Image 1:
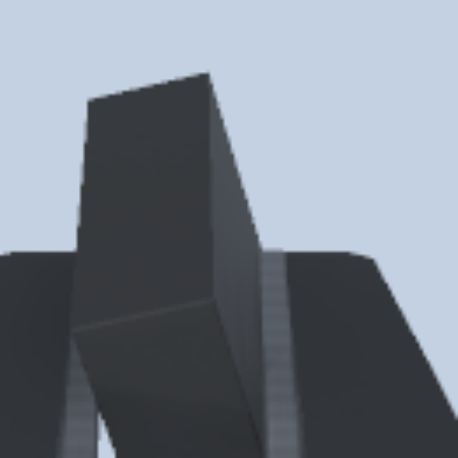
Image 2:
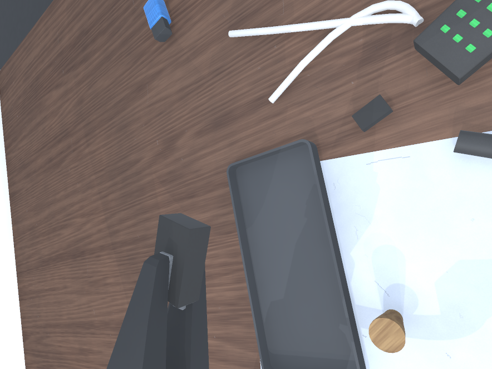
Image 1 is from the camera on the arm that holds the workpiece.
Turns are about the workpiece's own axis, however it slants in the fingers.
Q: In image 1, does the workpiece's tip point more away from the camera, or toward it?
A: away
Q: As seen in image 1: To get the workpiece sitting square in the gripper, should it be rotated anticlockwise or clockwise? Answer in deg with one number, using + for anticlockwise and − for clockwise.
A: -15
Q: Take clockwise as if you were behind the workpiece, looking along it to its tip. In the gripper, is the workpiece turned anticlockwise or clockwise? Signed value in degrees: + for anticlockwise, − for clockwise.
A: 15
